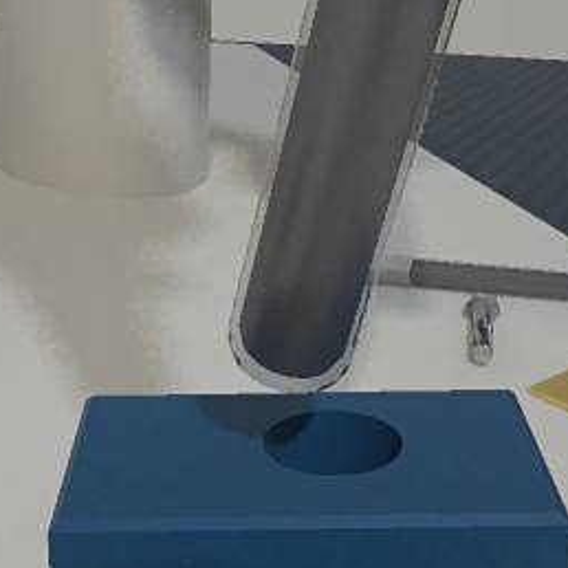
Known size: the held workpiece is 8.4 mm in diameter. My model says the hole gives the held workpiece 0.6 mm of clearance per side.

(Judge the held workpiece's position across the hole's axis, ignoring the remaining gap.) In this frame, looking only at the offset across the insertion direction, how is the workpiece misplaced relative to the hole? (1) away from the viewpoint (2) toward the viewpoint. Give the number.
2

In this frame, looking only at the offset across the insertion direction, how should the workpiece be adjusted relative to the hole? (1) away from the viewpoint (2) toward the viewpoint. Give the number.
1

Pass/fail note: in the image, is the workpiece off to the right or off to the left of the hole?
Off to the left

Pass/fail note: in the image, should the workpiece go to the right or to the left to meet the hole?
To the right

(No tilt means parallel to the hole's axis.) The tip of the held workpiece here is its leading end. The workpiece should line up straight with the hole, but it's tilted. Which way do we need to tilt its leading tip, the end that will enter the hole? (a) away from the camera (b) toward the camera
b

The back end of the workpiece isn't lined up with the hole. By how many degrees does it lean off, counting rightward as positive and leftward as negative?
+13°
